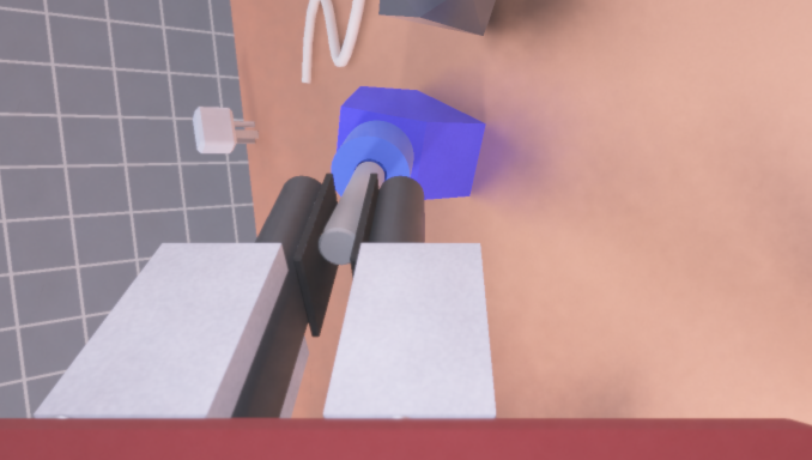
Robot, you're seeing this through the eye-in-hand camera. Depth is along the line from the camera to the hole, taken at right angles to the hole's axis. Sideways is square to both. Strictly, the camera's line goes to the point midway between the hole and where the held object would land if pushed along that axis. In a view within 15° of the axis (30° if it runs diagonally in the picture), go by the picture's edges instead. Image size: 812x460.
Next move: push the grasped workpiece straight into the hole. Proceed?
Yes. It's lined up and straight, so slide it straight in.
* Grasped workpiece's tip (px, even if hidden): (369, 175)
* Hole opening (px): (370, 175)
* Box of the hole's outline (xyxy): [354, 159, 386, 189]
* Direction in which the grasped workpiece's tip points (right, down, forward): [0.00, -0.43, 0.90]
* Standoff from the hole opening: 1.1 mm
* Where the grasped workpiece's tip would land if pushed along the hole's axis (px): (370, 174)
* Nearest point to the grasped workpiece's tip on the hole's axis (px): (369, 176)
